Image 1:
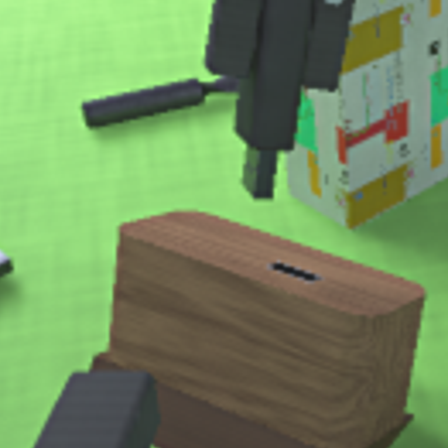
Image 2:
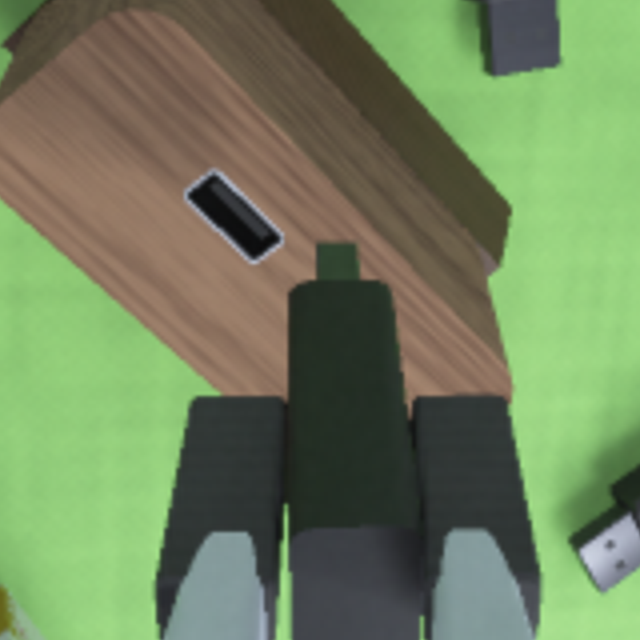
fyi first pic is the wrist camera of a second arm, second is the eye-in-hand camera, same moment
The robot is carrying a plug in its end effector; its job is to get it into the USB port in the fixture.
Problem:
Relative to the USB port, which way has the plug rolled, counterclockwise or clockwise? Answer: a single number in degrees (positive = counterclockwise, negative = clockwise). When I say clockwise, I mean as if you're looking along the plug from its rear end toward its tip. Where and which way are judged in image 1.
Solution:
-40
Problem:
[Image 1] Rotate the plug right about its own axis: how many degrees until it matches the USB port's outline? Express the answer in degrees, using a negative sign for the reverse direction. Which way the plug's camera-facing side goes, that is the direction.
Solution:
40
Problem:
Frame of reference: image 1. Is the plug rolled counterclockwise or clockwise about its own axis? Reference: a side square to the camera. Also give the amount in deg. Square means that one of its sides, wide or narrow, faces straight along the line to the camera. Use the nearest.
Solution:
Can't tell exactly from this view: probably between 8 degrees counterclockwise and 38 degrees counterclockwise. I'd look again from closer, or from another side.
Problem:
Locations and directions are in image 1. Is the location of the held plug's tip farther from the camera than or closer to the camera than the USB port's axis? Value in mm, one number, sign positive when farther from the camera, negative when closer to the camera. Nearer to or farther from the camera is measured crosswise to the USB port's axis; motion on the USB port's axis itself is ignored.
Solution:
-5.1
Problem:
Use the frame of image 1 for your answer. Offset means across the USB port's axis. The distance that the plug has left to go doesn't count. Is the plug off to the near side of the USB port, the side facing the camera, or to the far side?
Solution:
near
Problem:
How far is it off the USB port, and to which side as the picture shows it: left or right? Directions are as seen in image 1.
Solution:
10.9 mm to the left
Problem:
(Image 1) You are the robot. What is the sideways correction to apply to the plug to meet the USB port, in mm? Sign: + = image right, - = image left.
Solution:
+10.9 mm
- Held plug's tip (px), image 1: [256, 192]
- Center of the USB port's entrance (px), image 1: [294, 272]
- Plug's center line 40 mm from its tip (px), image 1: [278, 15]
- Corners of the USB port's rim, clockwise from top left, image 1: [266, 266], [279, 262], [322, 277], [310, 282]
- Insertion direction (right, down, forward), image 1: [-0.18, 0.94, 0.29]
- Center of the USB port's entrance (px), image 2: [234, 217]
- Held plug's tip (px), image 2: [336, 287]
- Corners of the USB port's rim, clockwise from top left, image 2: [184, 195], [214, 170], [283, 239], [253, 262]
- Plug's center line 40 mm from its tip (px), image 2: [351, 542]
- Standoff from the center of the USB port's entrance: 19.5 mm
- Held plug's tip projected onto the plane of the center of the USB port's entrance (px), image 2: [331, 203]
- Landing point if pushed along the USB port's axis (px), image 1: [246, 273]
